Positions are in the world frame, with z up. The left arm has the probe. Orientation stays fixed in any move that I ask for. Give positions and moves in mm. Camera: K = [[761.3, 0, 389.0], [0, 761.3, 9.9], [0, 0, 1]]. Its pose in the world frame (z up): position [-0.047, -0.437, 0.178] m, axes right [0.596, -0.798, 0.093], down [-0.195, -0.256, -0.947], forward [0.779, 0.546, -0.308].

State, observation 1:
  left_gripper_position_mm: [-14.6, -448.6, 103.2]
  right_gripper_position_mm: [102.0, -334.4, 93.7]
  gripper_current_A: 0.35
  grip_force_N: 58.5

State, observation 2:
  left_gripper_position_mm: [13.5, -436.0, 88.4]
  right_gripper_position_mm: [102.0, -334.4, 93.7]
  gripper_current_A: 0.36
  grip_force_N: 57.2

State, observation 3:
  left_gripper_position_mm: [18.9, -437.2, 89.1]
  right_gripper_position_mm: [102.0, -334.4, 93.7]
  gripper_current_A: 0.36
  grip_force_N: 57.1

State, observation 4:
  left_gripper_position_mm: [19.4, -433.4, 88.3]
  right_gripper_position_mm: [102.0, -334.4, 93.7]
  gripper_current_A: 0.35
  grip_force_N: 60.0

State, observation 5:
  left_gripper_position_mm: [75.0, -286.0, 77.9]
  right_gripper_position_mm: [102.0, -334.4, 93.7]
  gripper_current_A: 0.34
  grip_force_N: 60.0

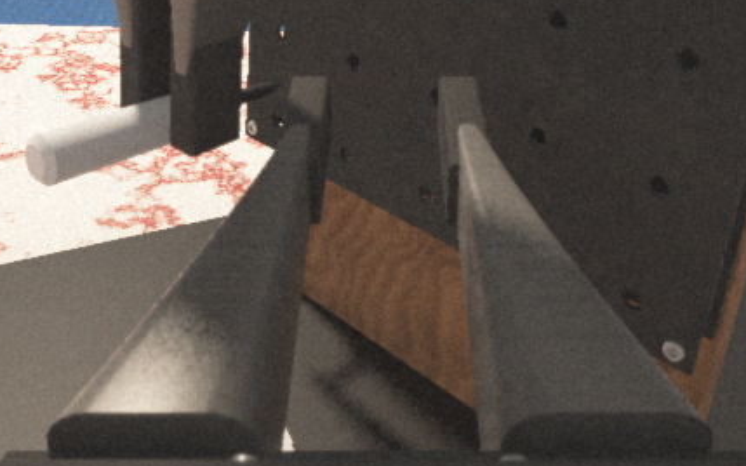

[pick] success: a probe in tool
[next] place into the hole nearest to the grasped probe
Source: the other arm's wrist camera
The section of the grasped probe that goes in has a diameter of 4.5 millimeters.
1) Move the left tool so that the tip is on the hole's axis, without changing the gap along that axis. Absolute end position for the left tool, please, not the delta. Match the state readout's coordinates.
[75.0, -286.0, 76.6]
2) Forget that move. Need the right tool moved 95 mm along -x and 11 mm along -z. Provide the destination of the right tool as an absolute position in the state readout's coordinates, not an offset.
[7.0, -334.4, 82.7]
